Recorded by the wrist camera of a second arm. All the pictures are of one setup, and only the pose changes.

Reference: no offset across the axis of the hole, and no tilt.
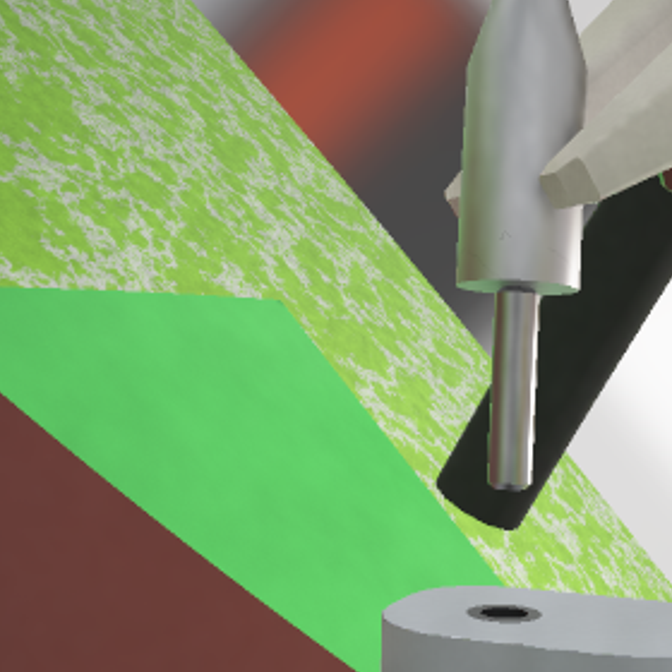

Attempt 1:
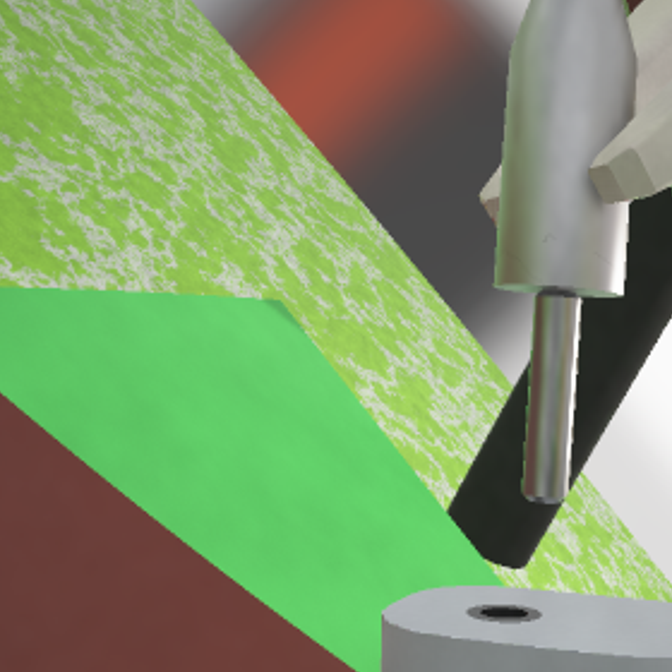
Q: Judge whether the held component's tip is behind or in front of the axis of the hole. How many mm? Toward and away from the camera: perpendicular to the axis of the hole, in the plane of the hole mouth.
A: in front, 3.3 mm

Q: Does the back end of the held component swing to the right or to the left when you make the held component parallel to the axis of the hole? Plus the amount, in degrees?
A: left, 1°

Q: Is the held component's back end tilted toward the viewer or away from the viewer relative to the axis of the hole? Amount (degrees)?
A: toward, 3°

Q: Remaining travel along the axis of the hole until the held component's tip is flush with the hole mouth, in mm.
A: 10.9 mm
